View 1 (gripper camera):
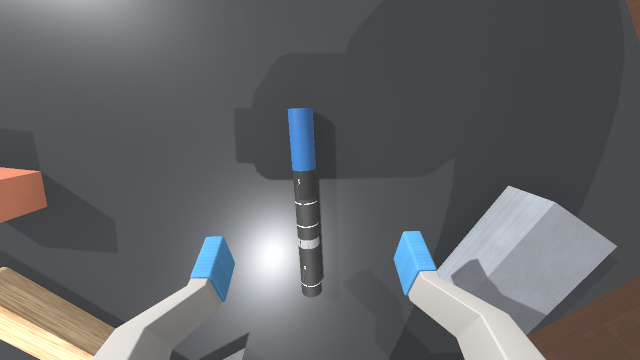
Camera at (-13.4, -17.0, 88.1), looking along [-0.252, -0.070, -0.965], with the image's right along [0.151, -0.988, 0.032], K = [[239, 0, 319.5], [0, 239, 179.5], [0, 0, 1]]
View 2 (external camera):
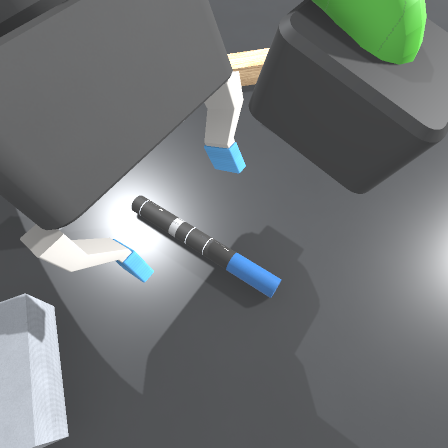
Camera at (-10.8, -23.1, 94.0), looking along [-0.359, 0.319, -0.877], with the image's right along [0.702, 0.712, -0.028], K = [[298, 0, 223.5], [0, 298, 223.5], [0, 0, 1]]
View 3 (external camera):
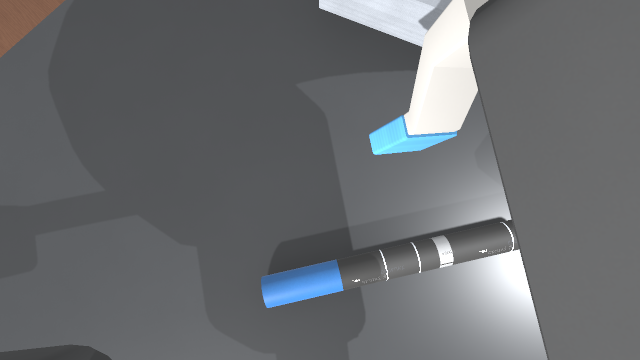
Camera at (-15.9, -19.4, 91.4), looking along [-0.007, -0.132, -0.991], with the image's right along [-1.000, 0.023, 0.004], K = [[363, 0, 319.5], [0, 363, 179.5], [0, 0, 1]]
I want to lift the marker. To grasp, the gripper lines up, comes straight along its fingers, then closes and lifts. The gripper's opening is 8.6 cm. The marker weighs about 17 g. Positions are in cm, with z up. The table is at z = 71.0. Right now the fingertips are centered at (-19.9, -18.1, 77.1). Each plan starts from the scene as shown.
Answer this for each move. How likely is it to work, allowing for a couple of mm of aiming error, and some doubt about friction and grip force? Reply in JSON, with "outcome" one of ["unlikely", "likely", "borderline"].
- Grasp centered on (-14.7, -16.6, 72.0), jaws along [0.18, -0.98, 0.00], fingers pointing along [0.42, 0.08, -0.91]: {"outcome": "likely"}
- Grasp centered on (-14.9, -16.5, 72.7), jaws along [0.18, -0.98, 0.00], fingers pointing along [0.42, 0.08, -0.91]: {"outcome": "borderline"}
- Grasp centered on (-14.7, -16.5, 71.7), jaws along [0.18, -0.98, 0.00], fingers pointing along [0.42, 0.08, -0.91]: {"outcome": "likely"}
